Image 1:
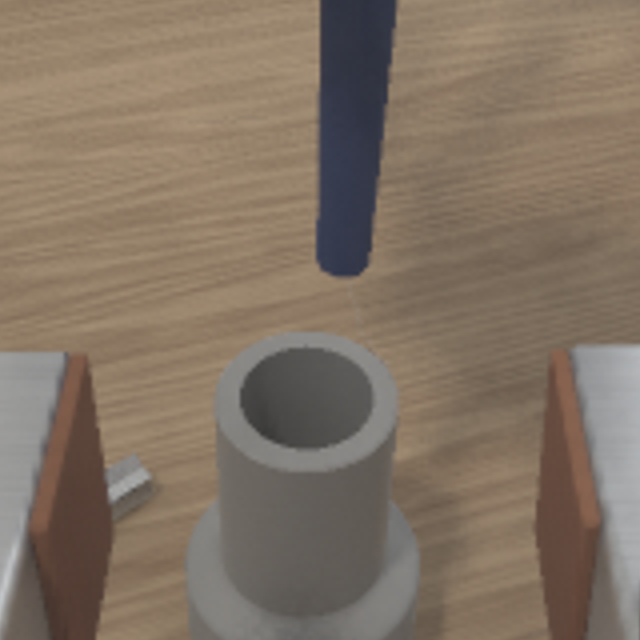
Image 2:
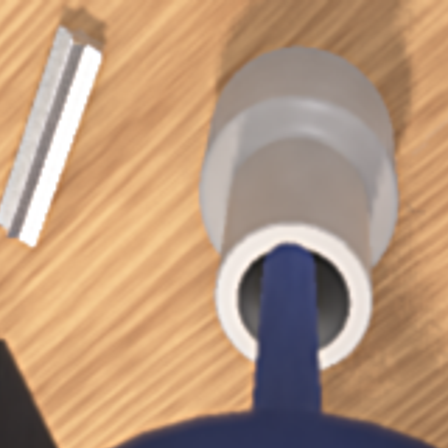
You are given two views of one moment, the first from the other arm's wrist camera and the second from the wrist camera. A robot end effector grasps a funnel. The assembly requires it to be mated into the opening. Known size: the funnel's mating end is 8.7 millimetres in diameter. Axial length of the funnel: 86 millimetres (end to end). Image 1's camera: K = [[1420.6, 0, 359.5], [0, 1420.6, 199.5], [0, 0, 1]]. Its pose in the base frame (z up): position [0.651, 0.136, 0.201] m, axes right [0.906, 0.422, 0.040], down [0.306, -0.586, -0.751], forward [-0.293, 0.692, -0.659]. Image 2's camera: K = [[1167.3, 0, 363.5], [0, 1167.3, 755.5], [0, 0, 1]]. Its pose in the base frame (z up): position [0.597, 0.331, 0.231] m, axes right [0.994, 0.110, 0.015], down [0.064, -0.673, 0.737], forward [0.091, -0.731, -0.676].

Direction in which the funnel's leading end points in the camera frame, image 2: [-0.03, -0.75, 0.66]
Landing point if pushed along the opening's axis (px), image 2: (292, 222)
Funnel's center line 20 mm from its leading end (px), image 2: (288, 342)
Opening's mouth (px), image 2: (293, 303)
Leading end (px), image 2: (289, 266)
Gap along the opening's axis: 14.0 mm
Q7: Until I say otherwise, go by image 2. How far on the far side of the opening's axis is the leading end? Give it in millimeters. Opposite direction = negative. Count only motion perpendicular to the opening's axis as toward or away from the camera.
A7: -12.1
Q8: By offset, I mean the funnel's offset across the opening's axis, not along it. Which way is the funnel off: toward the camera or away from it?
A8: Toward the camera, 12.1 mm.
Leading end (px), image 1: (343, 258)
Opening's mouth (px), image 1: (307, 396)
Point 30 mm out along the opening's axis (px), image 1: (311, 225)
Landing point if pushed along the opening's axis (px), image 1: (339, 333)
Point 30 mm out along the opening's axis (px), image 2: (287, 408)
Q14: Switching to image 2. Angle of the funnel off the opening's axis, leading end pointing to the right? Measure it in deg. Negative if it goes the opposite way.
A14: -1.3
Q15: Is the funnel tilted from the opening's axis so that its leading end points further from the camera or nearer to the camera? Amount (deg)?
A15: 1.2° nearer
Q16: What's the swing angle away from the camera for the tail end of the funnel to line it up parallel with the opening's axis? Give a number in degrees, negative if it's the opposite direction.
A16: -1.2
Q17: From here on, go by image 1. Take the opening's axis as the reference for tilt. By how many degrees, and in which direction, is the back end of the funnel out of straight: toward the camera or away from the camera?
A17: 1.6°, toward the camera
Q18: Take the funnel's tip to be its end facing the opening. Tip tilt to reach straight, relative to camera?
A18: 1.6° toward the camera.
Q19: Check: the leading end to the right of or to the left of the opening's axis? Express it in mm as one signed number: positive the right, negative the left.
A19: 4.1
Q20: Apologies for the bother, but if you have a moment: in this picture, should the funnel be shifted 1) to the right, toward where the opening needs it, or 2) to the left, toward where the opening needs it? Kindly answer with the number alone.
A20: 2
